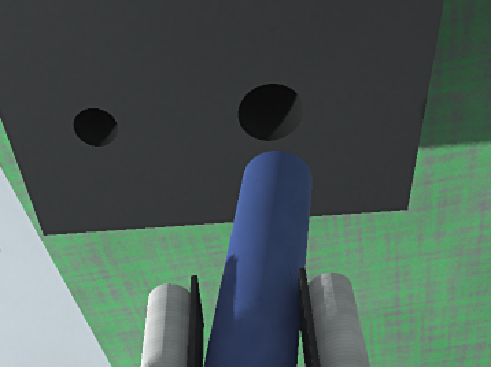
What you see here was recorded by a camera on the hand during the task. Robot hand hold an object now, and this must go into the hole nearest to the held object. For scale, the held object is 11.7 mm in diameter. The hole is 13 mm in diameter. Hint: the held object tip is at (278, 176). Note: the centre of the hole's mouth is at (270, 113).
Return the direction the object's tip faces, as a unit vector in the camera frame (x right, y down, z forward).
[0.17, -0.71, 0.69]

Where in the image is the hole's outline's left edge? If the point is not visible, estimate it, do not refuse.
(238, 118)

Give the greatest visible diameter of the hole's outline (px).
66

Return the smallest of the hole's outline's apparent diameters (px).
56

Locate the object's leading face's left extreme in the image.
(252, 177)

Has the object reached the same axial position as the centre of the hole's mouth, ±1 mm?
No

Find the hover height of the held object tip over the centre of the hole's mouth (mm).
25.6

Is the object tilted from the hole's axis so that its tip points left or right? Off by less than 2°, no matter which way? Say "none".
Right

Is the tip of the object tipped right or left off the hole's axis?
Right

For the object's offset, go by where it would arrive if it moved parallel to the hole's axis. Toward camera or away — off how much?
4.0 mm toward the camera.

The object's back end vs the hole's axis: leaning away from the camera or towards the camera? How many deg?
5.0° towards

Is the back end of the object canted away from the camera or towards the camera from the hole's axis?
Towards

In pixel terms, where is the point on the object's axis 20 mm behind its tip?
(267, 251)

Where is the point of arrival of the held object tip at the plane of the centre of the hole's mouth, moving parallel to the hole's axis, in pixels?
(269, 95)
